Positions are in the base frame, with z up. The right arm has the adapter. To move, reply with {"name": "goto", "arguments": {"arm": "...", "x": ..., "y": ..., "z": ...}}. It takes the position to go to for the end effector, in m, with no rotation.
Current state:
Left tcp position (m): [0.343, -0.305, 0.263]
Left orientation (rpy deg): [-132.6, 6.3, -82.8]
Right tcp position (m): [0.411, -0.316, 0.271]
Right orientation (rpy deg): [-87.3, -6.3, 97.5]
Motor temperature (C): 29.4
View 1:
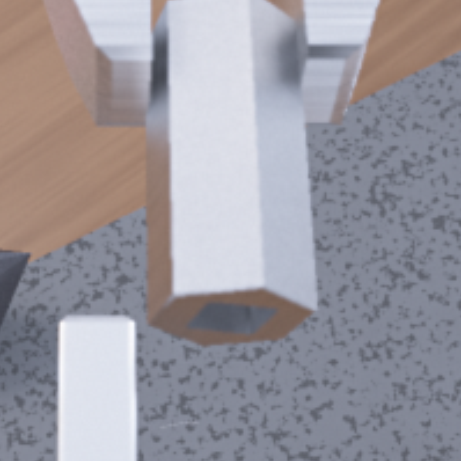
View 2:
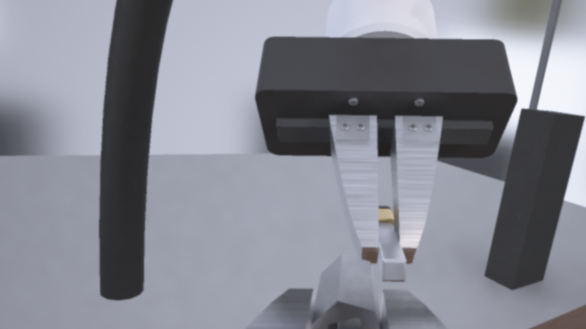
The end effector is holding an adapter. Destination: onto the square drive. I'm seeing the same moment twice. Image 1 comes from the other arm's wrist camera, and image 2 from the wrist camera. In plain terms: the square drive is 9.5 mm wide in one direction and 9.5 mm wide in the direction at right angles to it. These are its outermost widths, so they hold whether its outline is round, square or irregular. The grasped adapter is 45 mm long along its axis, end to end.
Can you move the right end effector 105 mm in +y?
{"name": "goto", "arguments": {"arm": "right", "x": 0.411, "y": -0.211, "z": 0.271}}
